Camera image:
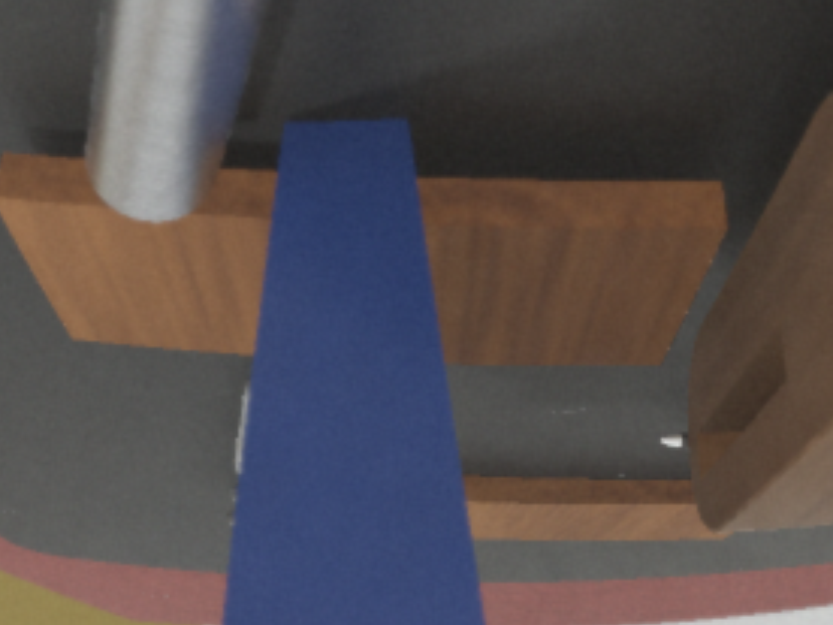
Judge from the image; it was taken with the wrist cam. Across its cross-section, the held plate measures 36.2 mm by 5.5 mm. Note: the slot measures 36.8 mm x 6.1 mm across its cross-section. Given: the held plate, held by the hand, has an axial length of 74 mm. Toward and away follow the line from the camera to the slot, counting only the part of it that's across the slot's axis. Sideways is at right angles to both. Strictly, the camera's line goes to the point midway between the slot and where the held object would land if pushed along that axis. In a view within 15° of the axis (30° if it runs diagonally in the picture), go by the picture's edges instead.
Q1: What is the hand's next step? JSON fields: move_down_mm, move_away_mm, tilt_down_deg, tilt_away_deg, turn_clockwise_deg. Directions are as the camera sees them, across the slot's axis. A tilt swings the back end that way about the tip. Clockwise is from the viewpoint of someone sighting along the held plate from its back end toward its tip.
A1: {"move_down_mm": 14.5, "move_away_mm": -4.8, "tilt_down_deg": 0, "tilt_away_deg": 0, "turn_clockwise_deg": 2}
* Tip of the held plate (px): (689, 283)
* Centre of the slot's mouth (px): (736, 410)
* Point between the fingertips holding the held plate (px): (354, 233)
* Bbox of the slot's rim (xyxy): [697, 321, 786, 480]
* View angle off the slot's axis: 75°
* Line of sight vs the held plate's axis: 77°
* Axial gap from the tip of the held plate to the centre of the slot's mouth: 4.2 mm
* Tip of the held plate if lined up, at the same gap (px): (698, 412)
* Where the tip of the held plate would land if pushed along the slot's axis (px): (725, 282)
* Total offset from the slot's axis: 15.3 mm
